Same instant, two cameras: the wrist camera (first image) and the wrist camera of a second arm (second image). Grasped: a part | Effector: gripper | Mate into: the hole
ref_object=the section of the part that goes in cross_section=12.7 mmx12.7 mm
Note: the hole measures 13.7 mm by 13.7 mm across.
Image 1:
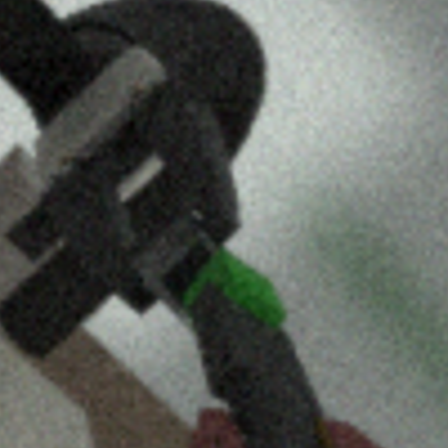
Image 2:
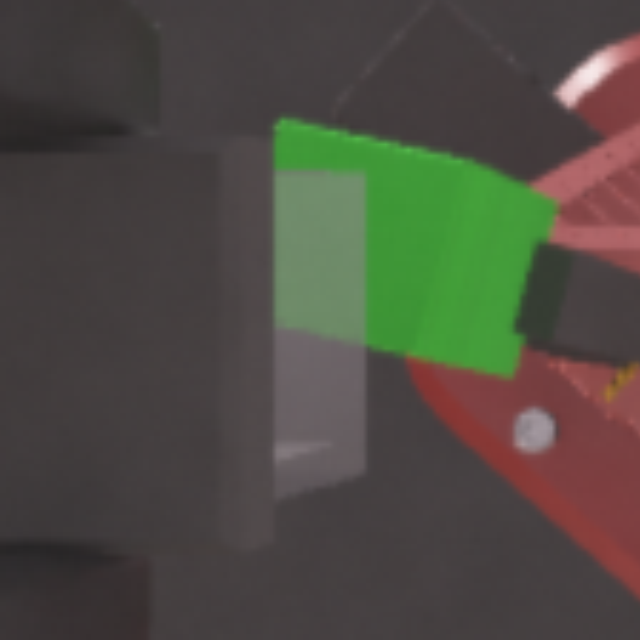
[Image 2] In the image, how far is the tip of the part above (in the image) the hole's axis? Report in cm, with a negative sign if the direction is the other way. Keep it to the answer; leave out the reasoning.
0.44
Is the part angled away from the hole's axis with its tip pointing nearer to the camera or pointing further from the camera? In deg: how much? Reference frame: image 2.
1° further
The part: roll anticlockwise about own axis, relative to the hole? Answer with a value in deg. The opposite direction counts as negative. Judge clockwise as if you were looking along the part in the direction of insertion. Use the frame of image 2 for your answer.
13
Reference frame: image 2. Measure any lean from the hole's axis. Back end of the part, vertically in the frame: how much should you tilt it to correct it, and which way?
7°, up
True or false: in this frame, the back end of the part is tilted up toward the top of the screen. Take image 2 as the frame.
False
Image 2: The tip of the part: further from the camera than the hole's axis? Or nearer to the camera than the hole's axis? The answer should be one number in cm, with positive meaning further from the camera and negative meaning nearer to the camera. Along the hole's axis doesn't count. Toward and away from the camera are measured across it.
-0.22
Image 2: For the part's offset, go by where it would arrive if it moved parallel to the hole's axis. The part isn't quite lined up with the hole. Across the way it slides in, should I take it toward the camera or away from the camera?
away
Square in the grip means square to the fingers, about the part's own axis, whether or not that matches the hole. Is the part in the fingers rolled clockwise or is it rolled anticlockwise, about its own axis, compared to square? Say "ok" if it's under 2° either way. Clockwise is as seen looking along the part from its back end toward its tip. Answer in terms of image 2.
Clockwise
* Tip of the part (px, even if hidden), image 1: (226, 286)
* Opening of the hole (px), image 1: (197, 283)
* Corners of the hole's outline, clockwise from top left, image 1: (154, 283), (200, 240), (240, 283), (194, 324)
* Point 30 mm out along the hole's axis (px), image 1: (230, 328)
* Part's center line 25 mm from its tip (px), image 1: (243, 335)
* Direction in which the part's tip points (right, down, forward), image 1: [0.00, -0.38, 0.92]
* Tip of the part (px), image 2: (347, 236)
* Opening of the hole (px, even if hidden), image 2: (213, 323)
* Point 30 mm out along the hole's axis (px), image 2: (379, 302)
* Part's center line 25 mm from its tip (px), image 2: (469, 276)
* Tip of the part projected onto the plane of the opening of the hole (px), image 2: (246, 241)
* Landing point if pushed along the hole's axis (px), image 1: (207, 263)
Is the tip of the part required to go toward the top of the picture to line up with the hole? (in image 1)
No
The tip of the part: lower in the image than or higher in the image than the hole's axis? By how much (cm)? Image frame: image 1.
0.45 cm higher
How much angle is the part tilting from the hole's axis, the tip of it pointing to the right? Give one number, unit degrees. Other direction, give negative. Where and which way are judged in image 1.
7
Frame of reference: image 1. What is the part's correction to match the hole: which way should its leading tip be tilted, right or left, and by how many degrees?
Left, 7 degrees
